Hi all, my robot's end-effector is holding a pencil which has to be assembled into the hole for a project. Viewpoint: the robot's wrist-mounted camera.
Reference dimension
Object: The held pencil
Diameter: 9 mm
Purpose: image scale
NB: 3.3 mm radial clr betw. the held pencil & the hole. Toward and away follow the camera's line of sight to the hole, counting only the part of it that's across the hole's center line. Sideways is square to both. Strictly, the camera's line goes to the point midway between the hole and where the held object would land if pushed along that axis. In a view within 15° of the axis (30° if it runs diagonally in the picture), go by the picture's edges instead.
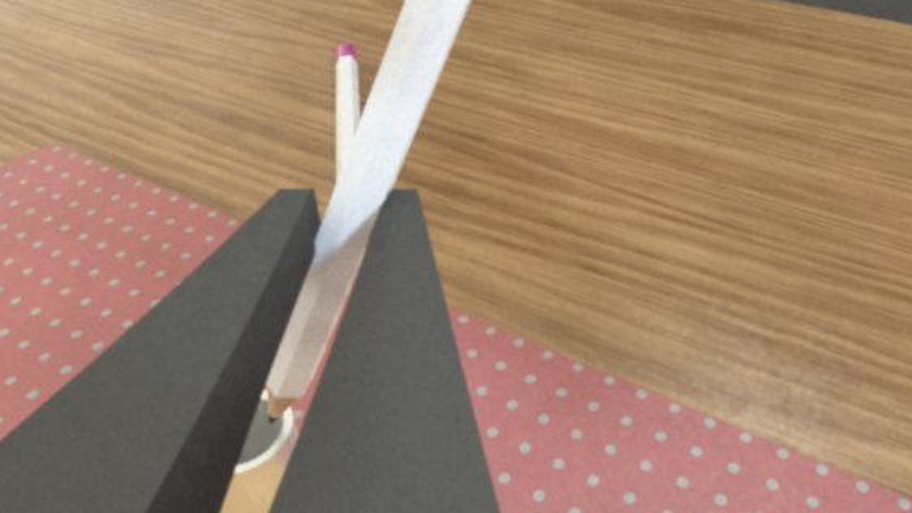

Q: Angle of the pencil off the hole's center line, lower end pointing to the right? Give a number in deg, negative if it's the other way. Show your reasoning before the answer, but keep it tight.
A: Lower end at (271, 421)
50 mm back along its center line: (343, 239)
If it were straight, that would be at (215, 220)
The difference has a component of 114.9 px to the right
At about 6.45 px/mm, that's 114.9 / 6.45 = 17.8 mm
Its top leans asin(17.8 / 50) = 21° that way, so its lower end points to the left
So: -21
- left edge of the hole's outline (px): (199, 447)
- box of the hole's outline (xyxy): [198, 397, 282, 465]
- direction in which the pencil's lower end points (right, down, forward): [-0.41, 0.79, 0.45]
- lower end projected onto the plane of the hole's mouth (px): (272, 426)
